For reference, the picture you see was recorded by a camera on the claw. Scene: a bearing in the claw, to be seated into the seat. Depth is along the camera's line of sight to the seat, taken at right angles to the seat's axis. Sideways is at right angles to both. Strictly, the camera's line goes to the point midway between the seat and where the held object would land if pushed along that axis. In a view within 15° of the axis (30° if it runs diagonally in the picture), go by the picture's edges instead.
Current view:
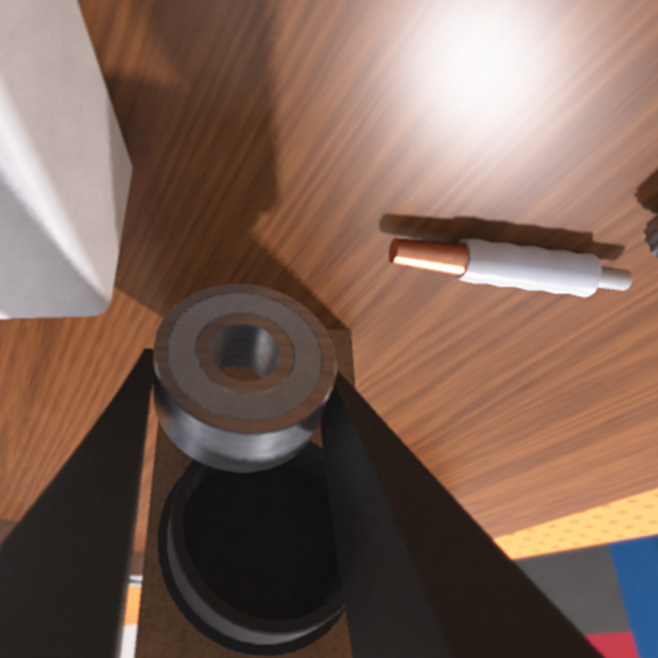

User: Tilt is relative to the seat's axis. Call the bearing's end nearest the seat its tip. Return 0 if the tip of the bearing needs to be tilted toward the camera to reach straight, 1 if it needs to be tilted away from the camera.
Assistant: 1
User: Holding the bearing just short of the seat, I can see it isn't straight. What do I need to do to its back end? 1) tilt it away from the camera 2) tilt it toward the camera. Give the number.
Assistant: 2
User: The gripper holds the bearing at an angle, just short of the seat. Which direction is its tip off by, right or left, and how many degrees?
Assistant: Right, 4 degrees
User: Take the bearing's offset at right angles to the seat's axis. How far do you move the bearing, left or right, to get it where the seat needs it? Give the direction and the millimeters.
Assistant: 16.0 mm right
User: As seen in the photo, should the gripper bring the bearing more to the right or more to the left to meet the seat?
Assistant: It should bring it more to the right.
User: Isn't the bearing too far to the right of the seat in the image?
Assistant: No
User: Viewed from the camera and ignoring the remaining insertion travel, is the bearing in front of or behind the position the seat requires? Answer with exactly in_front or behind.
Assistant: behind
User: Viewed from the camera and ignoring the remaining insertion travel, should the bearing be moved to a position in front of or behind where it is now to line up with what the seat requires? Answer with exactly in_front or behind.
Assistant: in_front
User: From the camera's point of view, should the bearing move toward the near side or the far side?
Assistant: Toward the near side.
